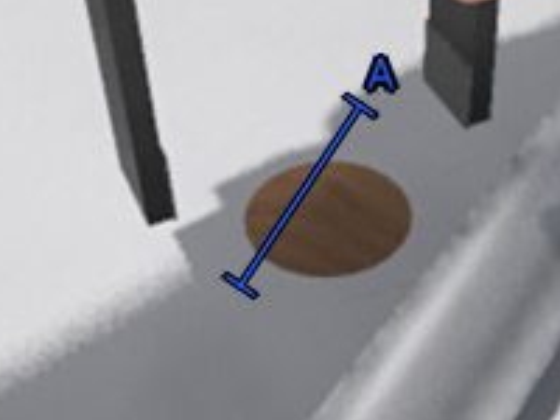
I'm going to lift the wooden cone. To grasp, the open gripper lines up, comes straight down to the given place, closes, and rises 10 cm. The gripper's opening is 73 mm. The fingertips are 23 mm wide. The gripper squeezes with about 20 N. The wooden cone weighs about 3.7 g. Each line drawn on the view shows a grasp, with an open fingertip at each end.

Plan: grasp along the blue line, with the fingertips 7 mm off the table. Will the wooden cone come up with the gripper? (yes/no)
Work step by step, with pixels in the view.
Open fingertips: [240, 285] and [360, 105]
Way in: clear.
The fingers overlap it by 4 mm from their tips.
They meet a corner or a slope.
That's too steep for friction to hold.
Answer: no
